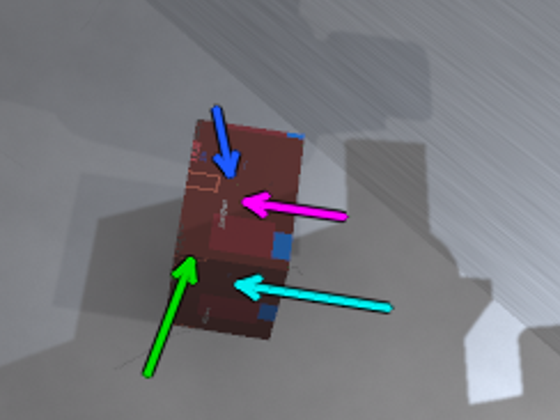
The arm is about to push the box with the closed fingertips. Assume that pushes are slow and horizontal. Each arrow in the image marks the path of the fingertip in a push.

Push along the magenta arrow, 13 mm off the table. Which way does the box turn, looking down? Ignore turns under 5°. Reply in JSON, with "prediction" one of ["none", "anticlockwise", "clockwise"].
{"prediction": "anticlockwise"}
